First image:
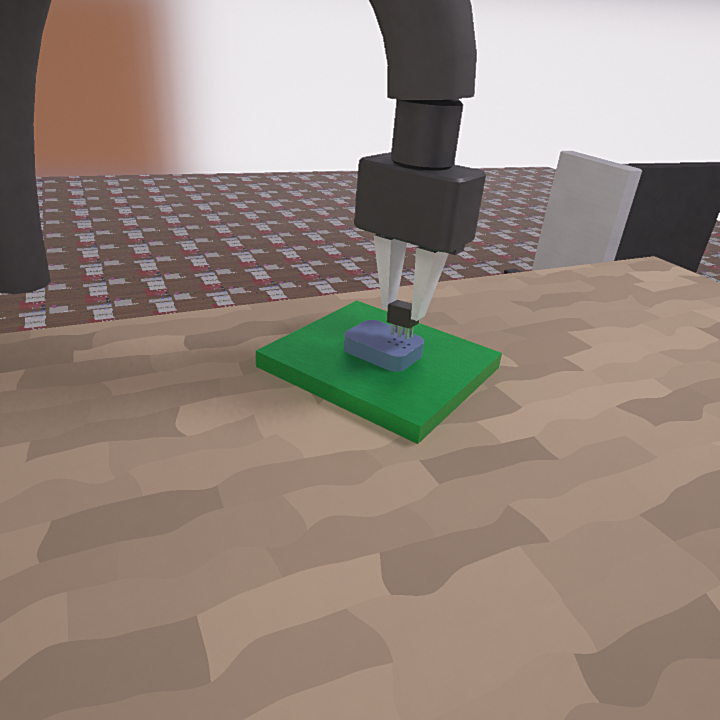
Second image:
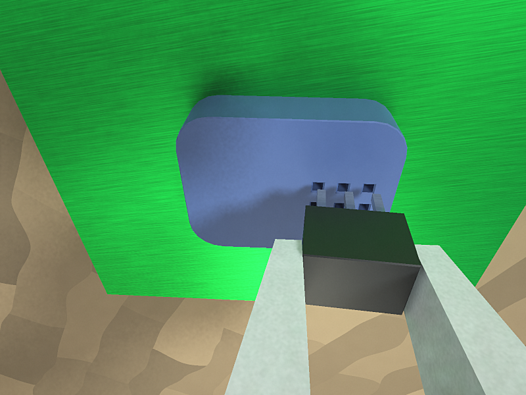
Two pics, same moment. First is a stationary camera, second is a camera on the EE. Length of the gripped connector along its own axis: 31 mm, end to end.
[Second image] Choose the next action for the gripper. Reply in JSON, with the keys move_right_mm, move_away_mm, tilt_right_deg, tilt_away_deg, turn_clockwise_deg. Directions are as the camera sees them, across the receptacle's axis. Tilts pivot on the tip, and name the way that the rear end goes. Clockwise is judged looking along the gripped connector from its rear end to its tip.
{"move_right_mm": -1.0, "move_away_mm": 2.4, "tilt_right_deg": 3, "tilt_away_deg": 4, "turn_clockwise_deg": 0}
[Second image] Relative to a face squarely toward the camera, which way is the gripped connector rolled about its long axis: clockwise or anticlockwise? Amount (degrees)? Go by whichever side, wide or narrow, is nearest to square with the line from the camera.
12.8° clockwise
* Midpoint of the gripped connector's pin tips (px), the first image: (401, 335)
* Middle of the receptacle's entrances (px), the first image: (399, 343)
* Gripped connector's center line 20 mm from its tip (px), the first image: (403, 315)
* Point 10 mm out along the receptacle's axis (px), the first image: (400, 333)
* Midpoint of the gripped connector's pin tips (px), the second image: (346, 205)
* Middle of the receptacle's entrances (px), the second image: (341, 198)
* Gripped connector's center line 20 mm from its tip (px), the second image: (351, 252)
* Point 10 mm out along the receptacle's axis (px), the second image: (345, 218)
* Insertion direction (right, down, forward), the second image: [0.05, -0.62, 0.79]
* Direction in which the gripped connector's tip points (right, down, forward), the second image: [0.12, -0.57, 0.81]
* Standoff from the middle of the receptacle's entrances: 7.0 mm
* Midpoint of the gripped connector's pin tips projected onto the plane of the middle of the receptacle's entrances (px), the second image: (343, 191)
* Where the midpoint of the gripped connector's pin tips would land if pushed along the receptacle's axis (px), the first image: (400, 342)
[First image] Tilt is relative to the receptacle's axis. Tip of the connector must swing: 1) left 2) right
1
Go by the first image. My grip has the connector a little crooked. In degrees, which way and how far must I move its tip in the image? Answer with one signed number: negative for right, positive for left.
2.5°
